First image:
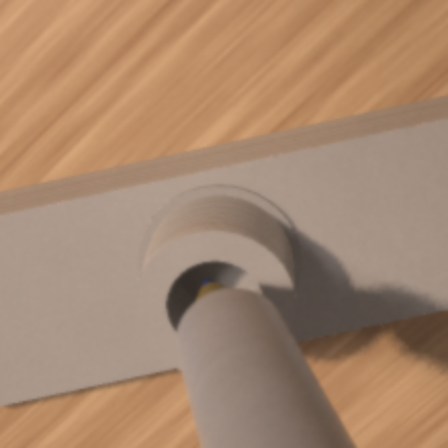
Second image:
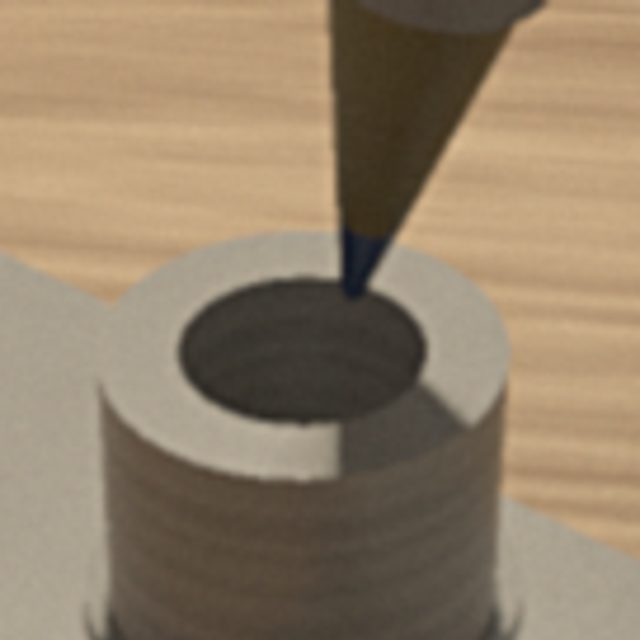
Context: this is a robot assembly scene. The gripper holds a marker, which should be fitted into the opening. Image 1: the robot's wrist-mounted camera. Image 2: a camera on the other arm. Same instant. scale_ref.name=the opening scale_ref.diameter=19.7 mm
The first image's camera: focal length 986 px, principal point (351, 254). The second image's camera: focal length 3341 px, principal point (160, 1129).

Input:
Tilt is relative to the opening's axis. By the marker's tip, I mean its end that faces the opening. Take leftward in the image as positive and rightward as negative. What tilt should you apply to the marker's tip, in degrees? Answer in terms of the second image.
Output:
-10°
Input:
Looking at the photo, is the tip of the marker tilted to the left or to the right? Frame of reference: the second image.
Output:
To the left.
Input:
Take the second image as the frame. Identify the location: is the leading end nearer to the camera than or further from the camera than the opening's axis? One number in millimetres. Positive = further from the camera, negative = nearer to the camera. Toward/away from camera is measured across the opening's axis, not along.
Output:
+4.6
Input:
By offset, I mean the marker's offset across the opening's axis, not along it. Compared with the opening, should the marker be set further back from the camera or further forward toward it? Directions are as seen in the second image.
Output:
Further forward
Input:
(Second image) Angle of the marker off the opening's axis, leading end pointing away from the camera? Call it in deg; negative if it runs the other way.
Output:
+5
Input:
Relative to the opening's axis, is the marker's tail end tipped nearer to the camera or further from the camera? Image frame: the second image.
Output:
Nearer
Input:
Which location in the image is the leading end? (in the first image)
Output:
(208, 283)
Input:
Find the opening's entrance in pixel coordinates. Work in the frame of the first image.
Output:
(215, 306)
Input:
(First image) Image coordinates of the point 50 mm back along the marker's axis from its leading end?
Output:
(249, 384)
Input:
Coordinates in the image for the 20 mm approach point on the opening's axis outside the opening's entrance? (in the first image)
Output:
(210, 351)
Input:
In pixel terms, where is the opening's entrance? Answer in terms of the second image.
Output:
(302, 349)
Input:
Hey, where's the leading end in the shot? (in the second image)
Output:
(351, 293)
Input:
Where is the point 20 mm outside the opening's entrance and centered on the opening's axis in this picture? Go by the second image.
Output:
(302, 122)
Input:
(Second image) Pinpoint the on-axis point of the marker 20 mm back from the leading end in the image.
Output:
(402, 81)
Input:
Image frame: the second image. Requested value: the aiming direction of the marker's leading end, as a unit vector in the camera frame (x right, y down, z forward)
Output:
[-0.14, 0.58, 0.81]
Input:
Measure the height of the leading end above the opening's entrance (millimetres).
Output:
2.0 mm
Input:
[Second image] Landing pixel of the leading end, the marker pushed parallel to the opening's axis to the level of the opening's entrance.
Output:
(351, 314)
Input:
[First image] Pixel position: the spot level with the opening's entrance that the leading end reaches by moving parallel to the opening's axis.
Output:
(208, 279)
